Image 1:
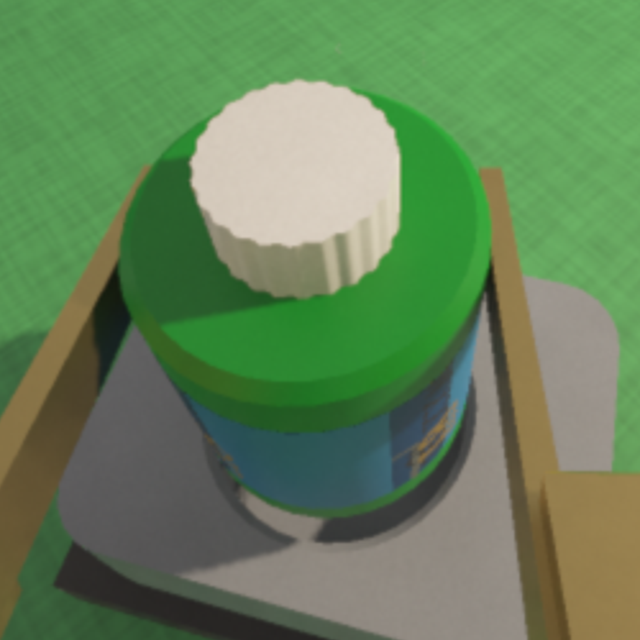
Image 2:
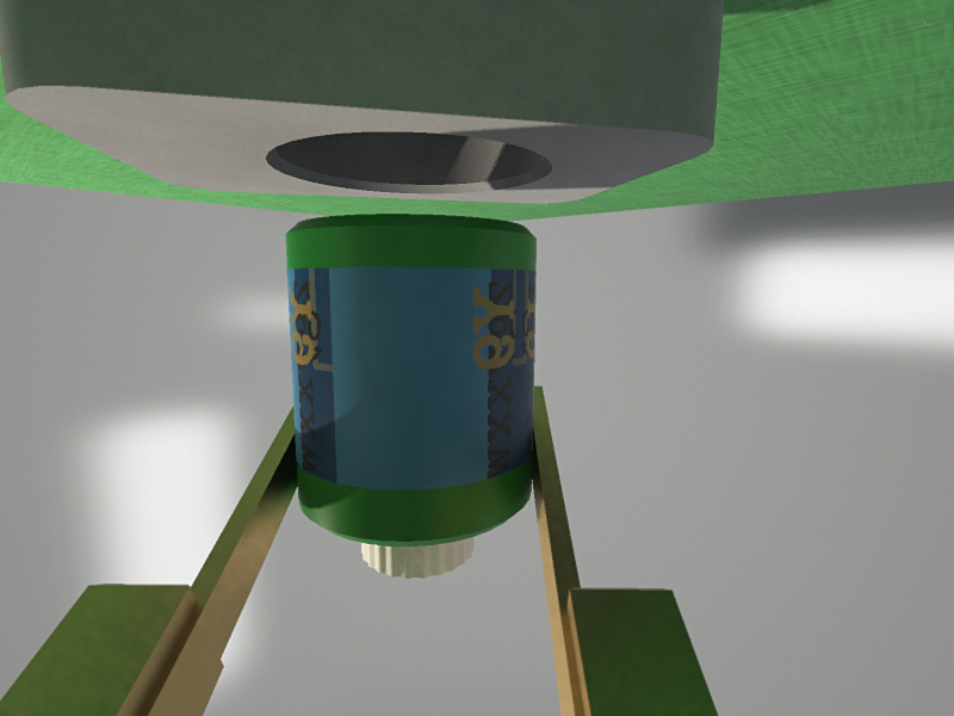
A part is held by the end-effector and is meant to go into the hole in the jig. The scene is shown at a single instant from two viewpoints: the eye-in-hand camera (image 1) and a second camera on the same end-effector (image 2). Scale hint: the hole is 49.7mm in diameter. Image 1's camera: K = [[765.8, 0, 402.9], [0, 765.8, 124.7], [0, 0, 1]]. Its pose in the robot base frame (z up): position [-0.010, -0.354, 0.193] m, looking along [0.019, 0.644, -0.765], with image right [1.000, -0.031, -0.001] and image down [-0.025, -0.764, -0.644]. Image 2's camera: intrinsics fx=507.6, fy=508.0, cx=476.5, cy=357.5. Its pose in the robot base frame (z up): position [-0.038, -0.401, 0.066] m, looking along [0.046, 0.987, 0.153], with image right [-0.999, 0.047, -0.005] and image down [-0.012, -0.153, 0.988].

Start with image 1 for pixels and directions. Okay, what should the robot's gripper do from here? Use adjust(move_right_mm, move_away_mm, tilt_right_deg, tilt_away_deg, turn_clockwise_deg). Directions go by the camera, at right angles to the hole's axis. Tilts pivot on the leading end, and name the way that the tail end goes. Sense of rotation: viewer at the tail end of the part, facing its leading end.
adjust(0.0, 0.1, 0, 1, 0)
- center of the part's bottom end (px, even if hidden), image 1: (335, 377)
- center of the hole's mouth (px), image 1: (339, 399)
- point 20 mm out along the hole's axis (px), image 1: (332, 356)
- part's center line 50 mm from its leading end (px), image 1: (309, 233)
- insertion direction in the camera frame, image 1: [0.00, 0.64, 0.76]
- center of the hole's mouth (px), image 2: (413, 170)
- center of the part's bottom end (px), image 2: (414, 229)
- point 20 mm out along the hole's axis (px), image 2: (415, 275)
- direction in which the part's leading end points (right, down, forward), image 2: [0.00, -0.99, -0.14]
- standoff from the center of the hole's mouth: 1.1 cm
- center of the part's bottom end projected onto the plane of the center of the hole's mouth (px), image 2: (413, 170)
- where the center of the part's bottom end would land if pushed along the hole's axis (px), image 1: (339, 399)
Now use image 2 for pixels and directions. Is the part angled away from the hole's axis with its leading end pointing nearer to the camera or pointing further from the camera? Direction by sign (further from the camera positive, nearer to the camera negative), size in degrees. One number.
1
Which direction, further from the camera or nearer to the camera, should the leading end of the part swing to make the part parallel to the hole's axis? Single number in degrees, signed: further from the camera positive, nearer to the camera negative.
-1
